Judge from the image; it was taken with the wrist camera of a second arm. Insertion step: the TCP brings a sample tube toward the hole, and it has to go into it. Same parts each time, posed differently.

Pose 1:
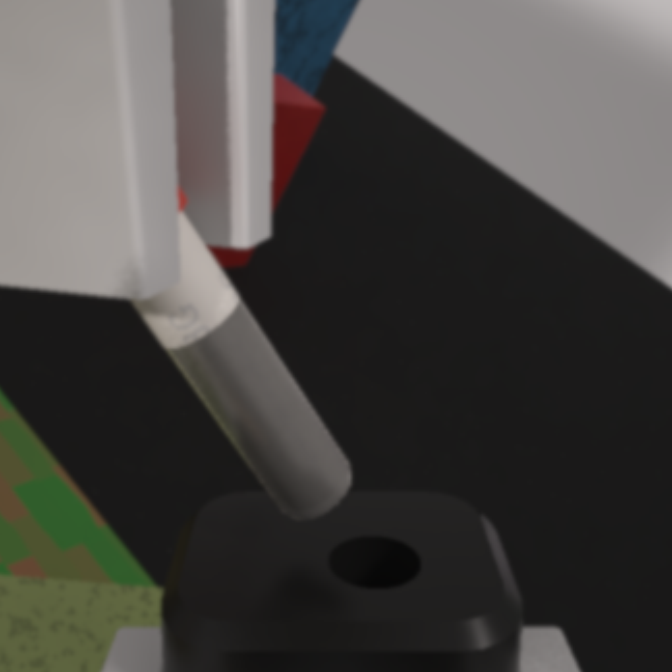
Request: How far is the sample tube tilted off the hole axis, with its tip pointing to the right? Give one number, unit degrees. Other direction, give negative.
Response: 29
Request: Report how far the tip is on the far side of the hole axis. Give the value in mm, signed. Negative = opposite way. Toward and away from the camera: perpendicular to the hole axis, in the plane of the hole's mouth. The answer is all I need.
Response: 3.1
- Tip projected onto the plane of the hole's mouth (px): [319, 542]
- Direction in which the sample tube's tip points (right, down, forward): [0.50, 0.81, 0.31]

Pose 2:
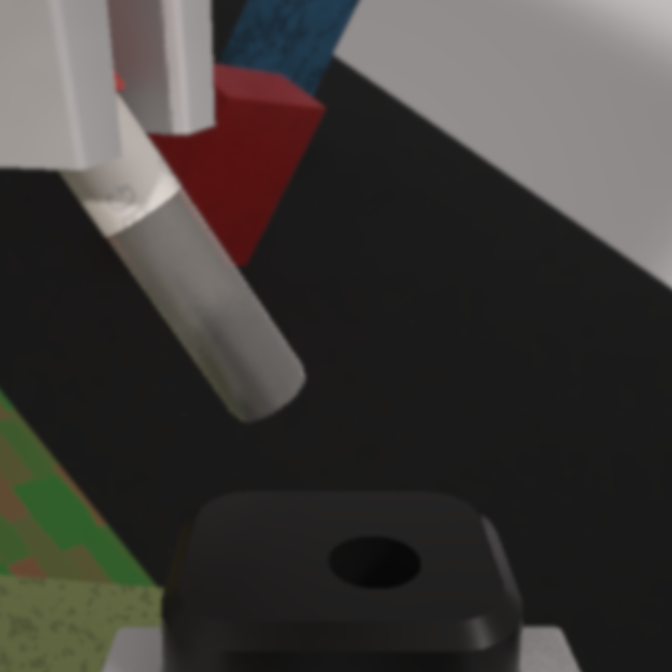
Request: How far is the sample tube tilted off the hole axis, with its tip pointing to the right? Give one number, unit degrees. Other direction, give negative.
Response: 32
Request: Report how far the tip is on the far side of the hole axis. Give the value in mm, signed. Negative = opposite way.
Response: 3.4
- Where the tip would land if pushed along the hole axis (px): [274, 541]
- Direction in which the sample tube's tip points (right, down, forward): [0.53, 0.82, 0.24]

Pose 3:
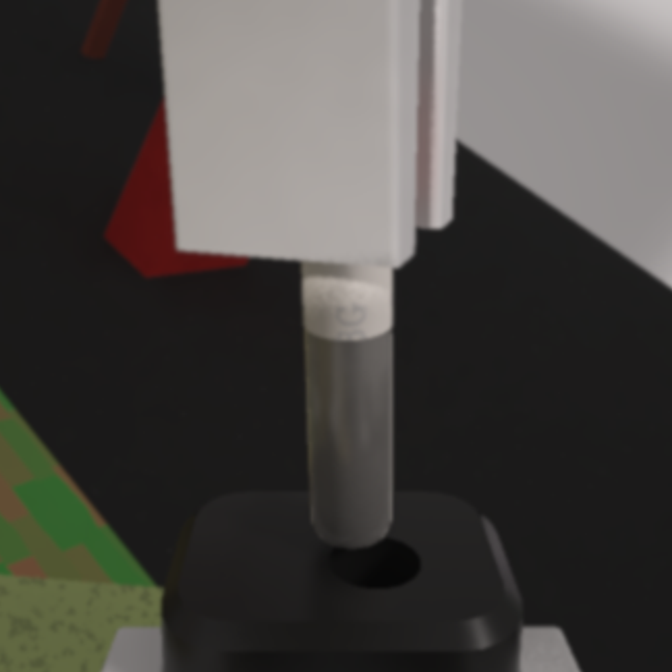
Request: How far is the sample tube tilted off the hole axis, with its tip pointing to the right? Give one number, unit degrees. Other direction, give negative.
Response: 1
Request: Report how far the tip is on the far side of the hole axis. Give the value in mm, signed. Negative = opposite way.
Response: 3.0
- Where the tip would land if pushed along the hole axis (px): [351, 543]
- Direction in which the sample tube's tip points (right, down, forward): [0.03, 0.96, 0.29]

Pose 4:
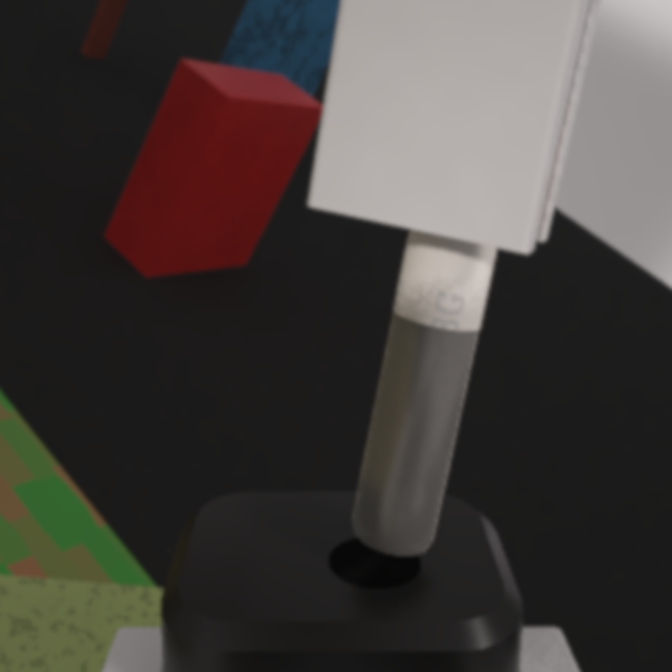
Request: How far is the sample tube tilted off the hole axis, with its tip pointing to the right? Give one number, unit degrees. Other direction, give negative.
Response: -10
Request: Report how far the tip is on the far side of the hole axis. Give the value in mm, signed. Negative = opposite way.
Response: 0.4
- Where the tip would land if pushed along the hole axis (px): [390, 559]
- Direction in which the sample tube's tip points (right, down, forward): [-0.18, 0.98, 0.12]

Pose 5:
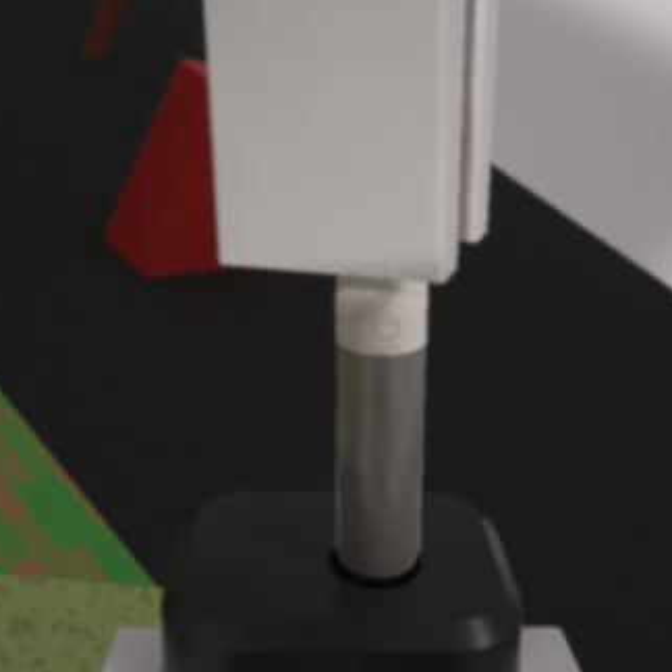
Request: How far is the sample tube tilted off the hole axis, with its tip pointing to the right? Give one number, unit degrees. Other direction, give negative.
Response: 0
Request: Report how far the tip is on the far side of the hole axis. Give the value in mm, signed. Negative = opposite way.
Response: -0.1
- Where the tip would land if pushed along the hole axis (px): [377, 561]
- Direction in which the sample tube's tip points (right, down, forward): [0.00, 0.98, 0.21]

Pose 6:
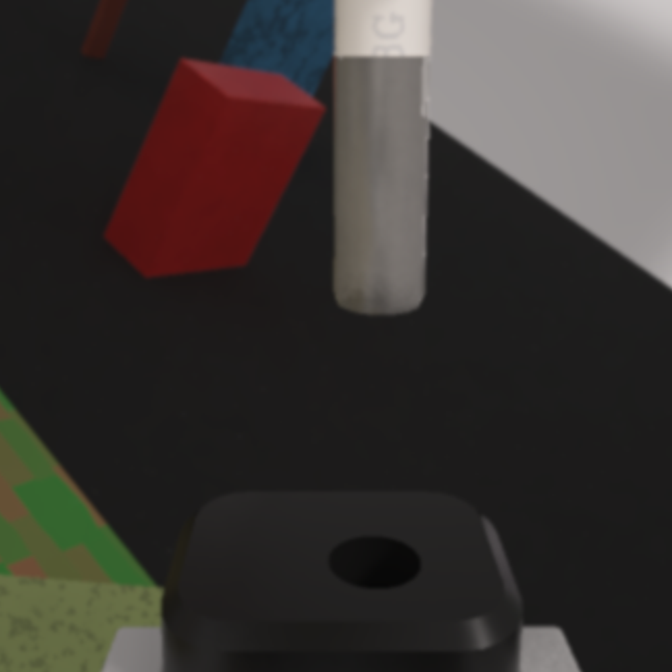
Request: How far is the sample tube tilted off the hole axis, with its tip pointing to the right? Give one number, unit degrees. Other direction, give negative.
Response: 0
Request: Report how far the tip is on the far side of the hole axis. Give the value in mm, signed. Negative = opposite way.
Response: 0.0
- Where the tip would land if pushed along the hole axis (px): [374, 561]
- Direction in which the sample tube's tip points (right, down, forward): [0.00, 0.98, 0.21]

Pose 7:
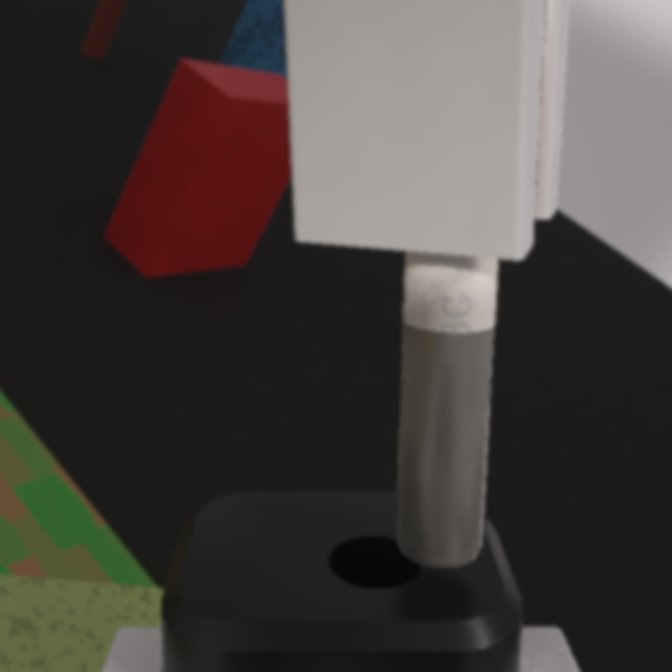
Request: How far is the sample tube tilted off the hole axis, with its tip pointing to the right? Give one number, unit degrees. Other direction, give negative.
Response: -1
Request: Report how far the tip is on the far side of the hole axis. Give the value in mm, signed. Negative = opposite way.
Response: -1.2
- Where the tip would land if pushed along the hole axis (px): [437, 572]
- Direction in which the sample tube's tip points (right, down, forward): [-0.02, 0.99, 0.15]

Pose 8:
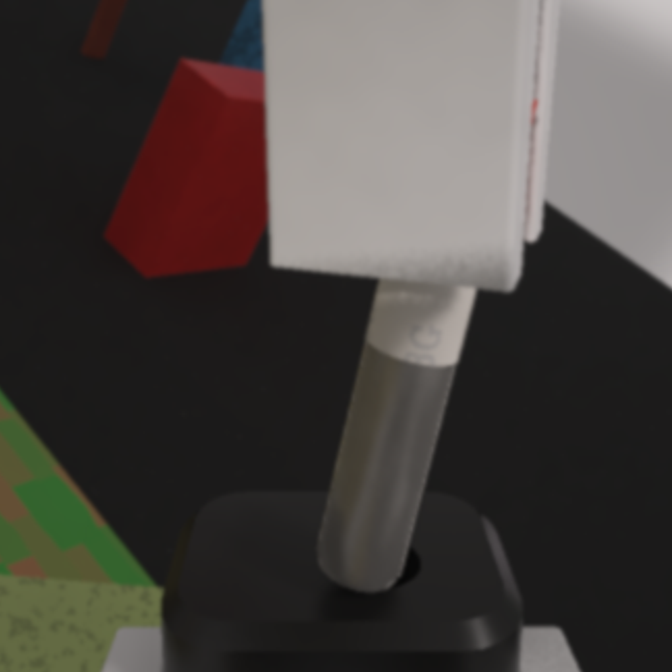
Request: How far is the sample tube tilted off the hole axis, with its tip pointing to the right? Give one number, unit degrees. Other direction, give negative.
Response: -12
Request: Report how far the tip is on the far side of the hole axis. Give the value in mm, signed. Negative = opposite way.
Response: -3.6
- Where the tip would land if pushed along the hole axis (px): [356, 583]
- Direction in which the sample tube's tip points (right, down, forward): [-0.21, 0.96, 0.21]
